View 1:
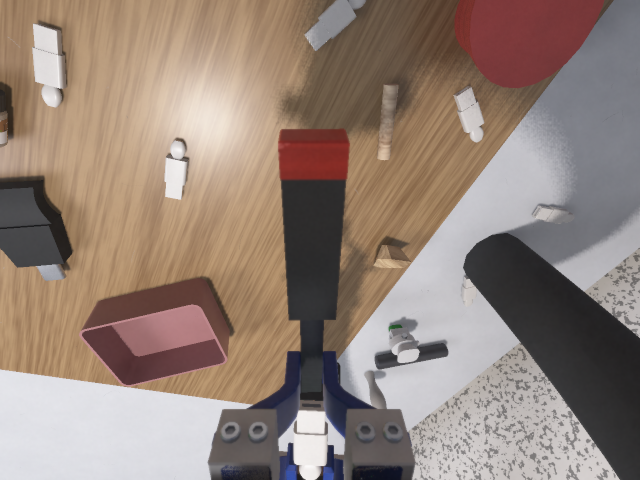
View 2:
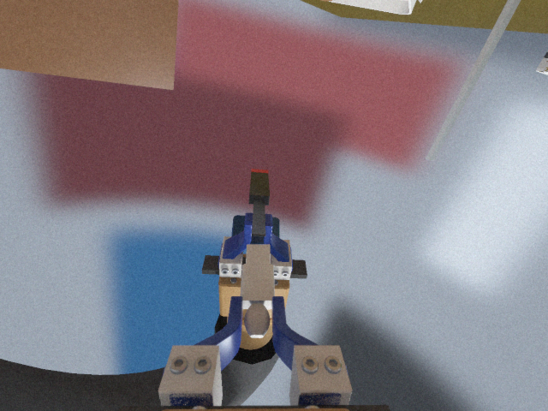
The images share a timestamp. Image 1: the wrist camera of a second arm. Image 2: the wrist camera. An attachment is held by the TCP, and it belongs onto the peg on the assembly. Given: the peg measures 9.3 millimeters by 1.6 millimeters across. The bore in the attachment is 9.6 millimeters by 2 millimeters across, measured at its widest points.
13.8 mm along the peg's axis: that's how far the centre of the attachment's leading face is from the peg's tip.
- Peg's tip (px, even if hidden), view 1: x=311, y=390
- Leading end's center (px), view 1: x=311, y=405
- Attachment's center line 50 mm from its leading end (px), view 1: x=310, y=472
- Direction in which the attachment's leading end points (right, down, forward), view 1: [0.01, -0.93, -0.36]
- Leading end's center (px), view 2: x=258, y=247
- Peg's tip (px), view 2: x=258, y=235
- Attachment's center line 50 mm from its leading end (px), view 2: x=257, y=328
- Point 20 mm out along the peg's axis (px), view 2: x=258, y=253
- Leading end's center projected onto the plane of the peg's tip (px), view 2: x=258, y=235
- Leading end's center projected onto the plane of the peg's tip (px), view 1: x=311, y=390

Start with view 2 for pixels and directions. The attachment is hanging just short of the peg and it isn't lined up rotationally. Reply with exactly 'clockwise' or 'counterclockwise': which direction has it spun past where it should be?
counterclockwise

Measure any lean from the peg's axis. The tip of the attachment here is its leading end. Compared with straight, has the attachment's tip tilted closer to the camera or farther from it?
Closer to the camera.

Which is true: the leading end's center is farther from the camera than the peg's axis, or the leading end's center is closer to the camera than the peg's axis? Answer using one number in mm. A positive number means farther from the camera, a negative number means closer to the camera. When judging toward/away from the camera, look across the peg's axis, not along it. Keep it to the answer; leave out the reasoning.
0.0

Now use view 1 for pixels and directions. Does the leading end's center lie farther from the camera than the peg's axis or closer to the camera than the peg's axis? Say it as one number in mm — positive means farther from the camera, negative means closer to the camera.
0.0
